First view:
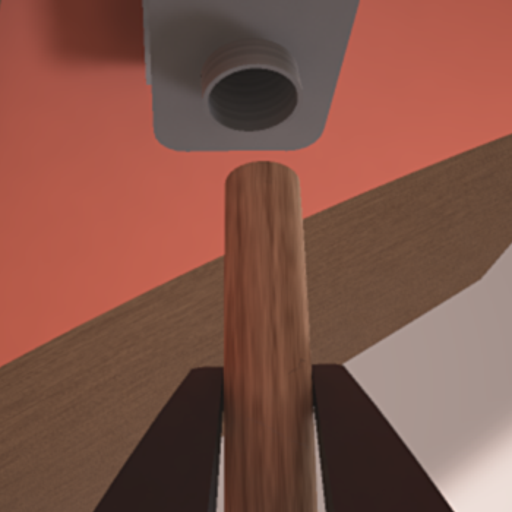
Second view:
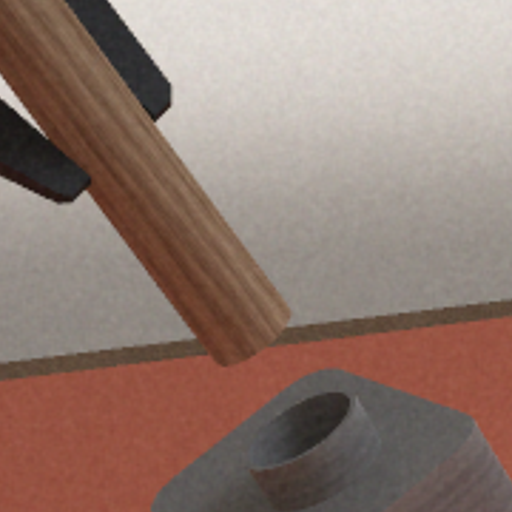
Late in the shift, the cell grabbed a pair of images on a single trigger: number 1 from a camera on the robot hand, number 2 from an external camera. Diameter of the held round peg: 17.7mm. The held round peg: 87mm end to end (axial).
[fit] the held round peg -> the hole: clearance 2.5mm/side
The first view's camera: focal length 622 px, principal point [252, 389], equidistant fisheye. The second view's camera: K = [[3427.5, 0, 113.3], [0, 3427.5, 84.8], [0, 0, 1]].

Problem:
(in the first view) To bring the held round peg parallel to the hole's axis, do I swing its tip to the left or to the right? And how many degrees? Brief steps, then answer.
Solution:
Tip at [262, 184]
50 mm back along its center line: [267, 384]
If it were straight, that would be at [286, 383]
The difference has a component of 18.2 px to the left
At about 5.0 px/mm, that's 18.2 / 5.0 = 3.6 mm
Its back end leans asin(3.6 / 50) = 4° that way, so its tip points to the right
=> 4° left
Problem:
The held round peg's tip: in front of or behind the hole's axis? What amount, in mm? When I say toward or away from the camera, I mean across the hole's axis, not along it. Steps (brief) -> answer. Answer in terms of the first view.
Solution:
The first view: tip at [262, 184], hole at [253, 101]
The second view: tip at [252, 335], hole at [298, 428]
Let g be the gap along the axis, d the offset away from the first view's camera, and s the offset to the right in the first view
s ≈ -0.3 mm
In the first view it looks 20.1 mm out along the axis: 0.7 g + 0.72 d = 20.1
In the second view it looks 19.7 mm out along the axis: 0.92 g - 0.35 d + 0.17 s = 19.7
Solving: g = 23.4 mm, d = 5.1 mm
=> 5.1 mm behind
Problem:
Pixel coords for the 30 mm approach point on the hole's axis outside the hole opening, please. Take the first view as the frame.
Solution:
[264, 193]
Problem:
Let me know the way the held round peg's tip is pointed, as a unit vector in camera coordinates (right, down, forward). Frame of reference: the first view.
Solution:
[-0.02, -0.94, 0.34]
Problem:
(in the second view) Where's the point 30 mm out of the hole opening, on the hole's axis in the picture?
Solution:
[220, 305]
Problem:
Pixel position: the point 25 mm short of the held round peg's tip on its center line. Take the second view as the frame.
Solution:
[179, 236]
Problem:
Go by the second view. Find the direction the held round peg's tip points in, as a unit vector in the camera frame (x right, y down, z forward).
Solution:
[0.56, 0.77, 0.31]
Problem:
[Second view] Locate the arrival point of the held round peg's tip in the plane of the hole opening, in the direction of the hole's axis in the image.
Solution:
[313, 431]
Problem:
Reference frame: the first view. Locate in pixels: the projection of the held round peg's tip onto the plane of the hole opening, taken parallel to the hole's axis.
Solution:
[253, 115]
